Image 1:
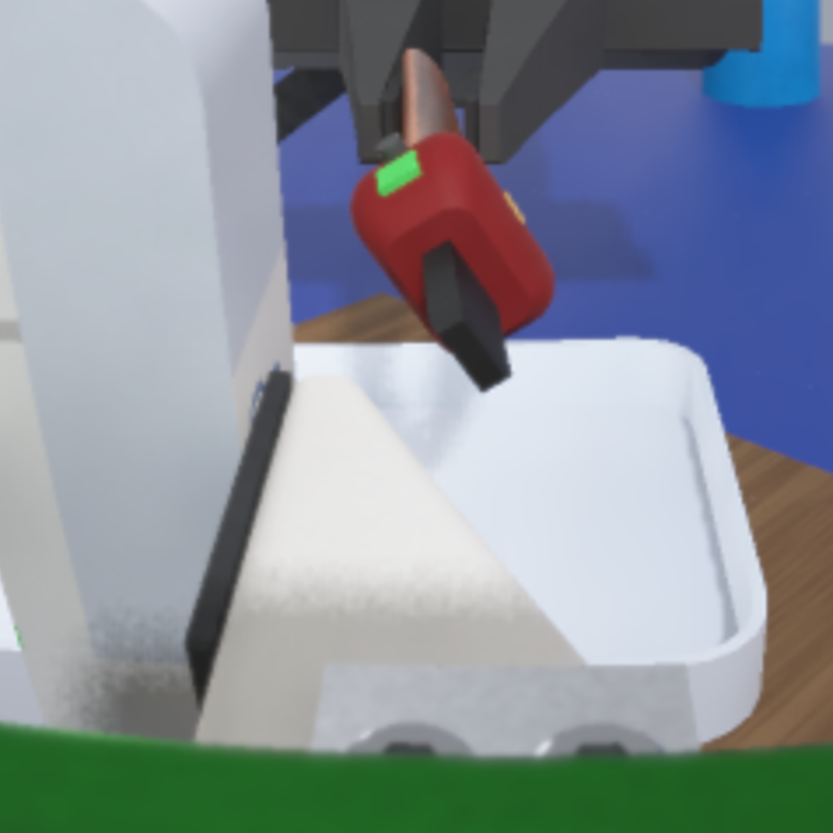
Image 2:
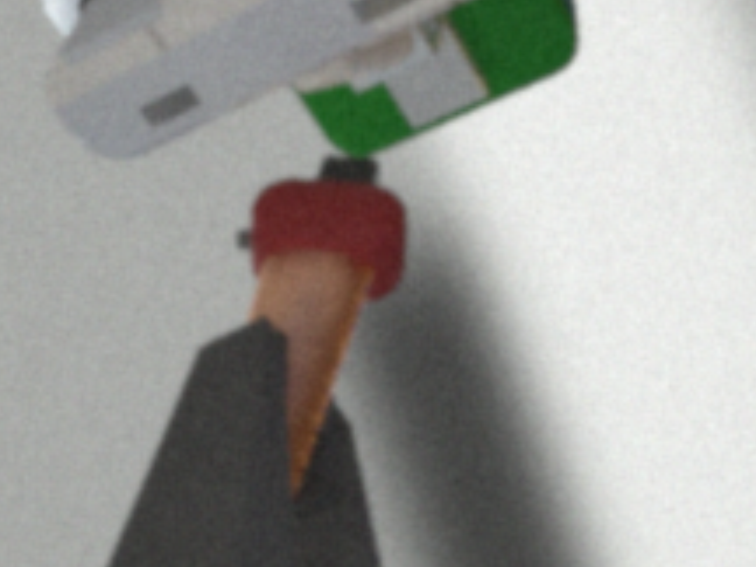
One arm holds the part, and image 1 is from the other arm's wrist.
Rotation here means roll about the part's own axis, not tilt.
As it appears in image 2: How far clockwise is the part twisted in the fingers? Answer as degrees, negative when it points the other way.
31
